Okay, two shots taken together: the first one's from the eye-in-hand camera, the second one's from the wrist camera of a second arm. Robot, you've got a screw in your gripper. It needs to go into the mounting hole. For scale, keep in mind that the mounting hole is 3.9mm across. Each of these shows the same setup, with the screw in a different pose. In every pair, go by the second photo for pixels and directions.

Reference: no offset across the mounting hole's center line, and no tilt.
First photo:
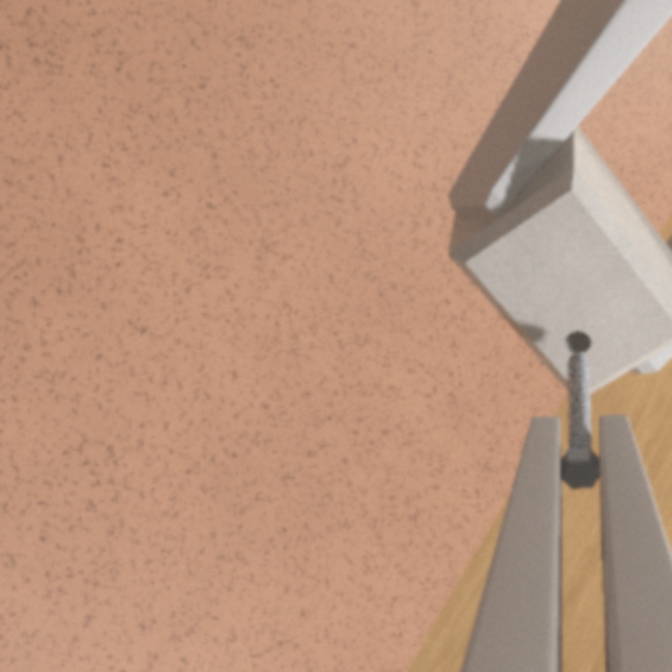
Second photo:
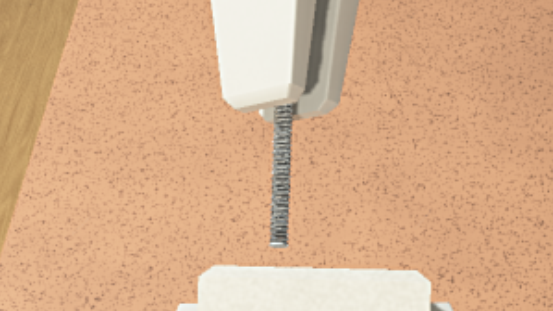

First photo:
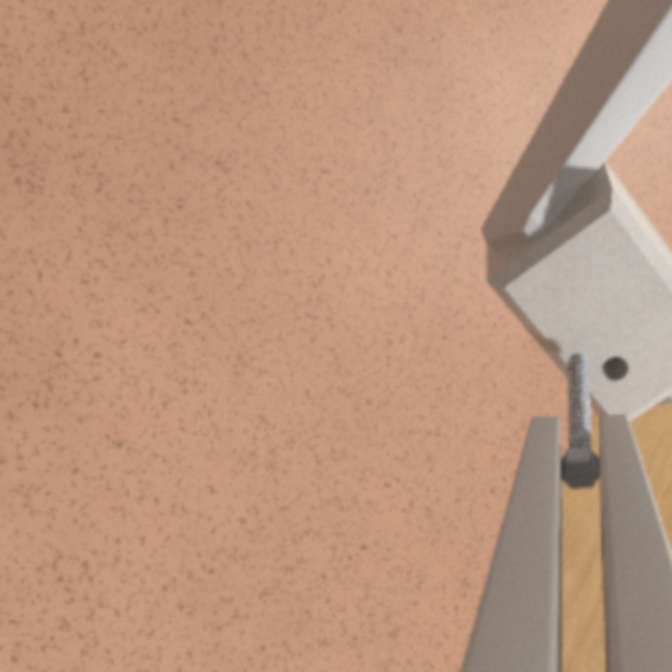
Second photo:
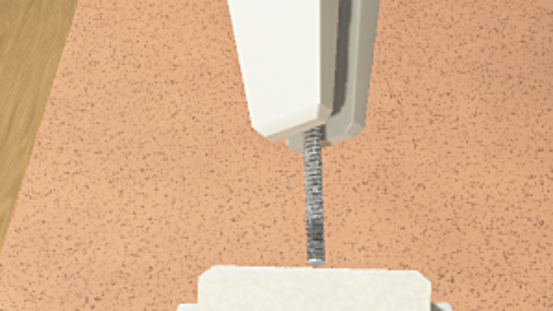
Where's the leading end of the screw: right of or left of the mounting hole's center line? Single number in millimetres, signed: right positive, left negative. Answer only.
6
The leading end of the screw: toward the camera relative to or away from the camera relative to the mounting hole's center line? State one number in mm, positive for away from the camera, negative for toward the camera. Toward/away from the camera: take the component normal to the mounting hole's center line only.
3
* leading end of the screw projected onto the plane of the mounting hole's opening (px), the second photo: (315,283)
